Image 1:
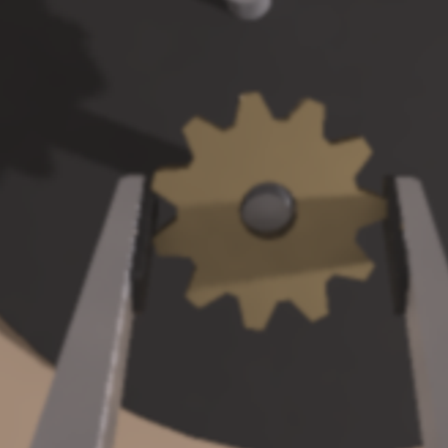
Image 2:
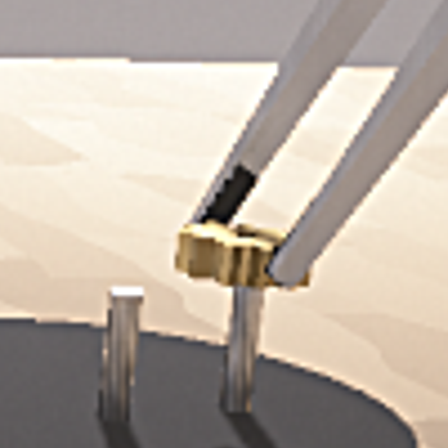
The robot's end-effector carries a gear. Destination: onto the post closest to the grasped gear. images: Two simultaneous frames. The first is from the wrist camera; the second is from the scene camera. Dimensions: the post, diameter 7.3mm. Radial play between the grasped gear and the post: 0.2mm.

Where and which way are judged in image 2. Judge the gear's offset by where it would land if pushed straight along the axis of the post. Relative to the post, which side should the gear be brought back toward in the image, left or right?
Right
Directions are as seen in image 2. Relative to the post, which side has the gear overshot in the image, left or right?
Left
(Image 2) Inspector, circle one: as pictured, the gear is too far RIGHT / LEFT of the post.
Left
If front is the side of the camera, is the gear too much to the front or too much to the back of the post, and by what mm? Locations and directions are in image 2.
Too much to the front, 1 mm.
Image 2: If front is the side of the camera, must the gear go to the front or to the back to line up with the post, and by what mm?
To the back, 1 mm.
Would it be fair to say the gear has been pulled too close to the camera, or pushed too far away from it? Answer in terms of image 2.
pulled
